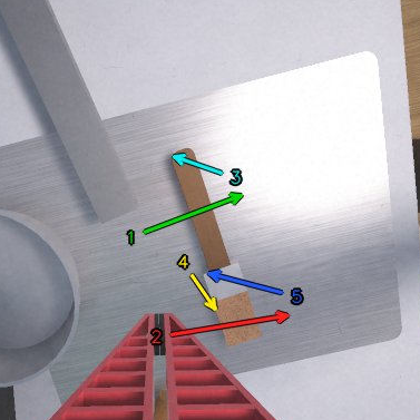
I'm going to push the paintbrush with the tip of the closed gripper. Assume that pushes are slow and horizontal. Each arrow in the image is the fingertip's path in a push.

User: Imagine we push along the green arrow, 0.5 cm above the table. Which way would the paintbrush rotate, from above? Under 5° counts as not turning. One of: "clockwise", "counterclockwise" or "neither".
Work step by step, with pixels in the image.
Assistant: The push goes from (145, 231) to (240, 195).
In the image, it goes mostly right.
The center of mass is at (217, 261).
The push's line passes above the center of mass.
Pushing right, above the center of mass, turns it clockwise.
Answer: clockwise
